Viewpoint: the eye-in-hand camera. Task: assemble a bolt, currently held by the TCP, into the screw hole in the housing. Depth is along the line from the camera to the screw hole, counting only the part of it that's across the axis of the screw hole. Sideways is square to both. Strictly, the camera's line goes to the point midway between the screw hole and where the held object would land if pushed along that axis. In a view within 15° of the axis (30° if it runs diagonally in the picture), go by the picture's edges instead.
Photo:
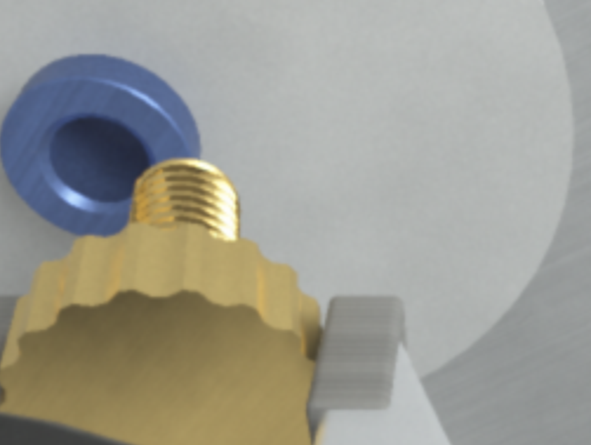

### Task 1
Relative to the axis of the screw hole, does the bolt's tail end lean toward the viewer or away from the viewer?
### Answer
away

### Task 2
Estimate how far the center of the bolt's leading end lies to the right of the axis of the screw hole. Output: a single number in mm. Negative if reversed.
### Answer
14.3

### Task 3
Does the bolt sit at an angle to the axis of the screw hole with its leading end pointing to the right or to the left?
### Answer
left

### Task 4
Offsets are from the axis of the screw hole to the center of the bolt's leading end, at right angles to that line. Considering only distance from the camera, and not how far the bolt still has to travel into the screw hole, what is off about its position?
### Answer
It is too close to the camera

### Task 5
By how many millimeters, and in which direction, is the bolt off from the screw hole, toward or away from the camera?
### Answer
10.3 mm toward the camera
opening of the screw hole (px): (98,165)
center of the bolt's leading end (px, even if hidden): (187,199)
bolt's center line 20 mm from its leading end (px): (181,281)
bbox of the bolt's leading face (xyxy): [138, 159, 236, 237]
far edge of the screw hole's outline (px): (86,203)
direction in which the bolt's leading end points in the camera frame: [-0.18, -0.68, 0.71]
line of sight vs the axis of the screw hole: 32°
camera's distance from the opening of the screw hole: 17.6 cm
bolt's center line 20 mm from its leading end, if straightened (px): (168,273)
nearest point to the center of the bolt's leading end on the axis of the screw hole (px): (75,219)
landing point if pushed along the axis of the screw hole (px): (201,147)
